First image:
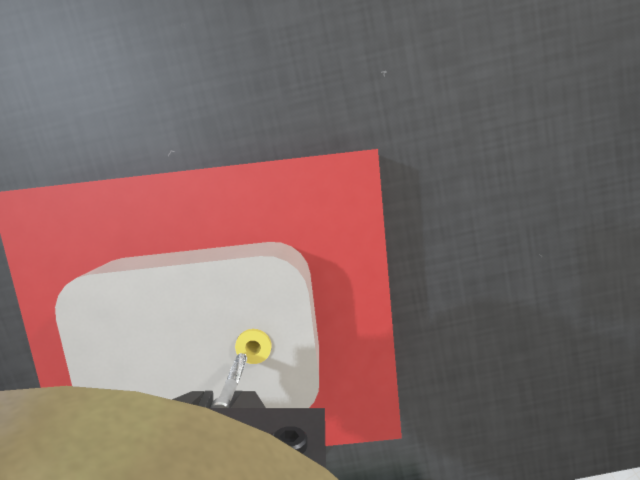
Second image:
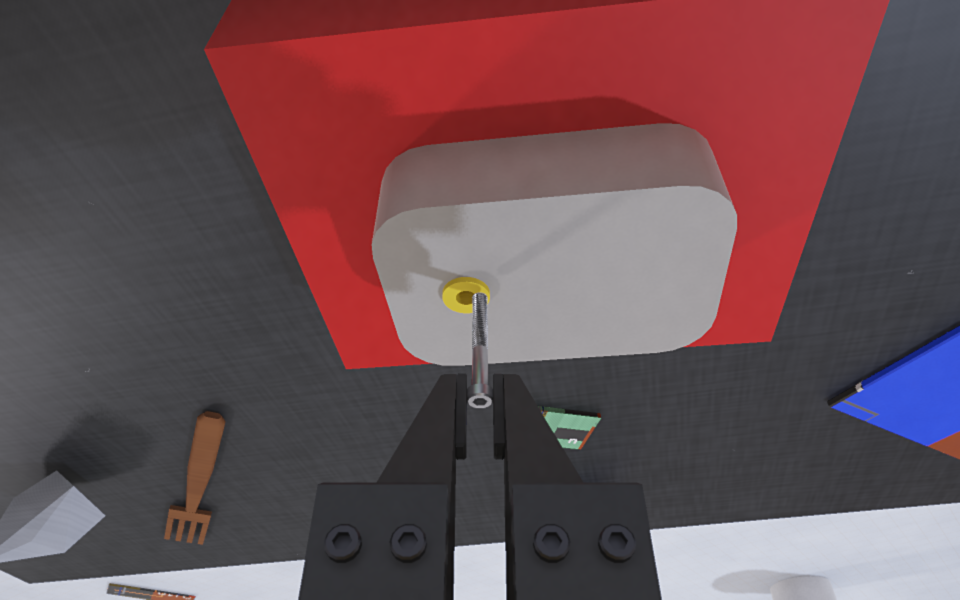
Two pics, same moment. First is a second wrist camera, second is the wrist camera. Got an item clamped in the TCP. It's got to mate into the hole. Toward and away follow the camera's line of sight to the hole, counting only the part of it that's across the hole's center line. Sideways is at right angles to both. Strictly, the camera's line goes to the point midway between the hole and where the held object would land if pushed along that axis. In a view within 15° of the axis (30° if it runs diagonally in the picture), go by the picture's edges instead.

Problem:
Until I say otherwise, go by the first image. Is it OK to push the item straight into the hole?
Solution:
No. Shift the item 1.8 mm right and 3.0 mm to the near side. Then push it straight in.
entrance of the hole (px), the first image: [253, 347]
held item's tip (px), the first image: [241, 358]
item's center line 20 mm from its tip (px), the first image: [224, 401]
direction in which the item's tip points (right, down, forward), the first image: [0.00, -0.19, 0.98]
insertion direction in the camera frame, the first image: [0.00, -0.19, 0.98]
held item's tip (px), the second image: [479, 297]
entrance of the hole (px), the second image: [466, 298]
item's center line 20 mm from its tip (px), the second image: [479, 381]
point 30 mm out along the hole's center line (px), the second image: [463, 429]
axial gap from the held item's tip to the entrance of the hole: 1.7 mm
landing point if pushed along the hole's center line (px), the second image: [479, 290]
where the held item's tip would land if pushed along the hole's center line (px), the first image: [242, 355]
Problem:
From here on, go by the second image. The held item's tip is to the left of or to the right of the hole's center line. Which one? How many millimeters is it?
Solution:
right, 2.7 mm
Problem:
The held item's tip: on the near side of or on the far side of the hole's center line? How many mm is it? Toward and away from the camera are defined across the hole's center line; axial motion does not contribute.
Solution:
near side, 2.2 mm
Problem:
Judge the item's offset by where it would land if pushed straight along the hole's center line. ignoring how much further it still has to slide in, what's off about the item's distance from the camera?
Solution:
it's too close
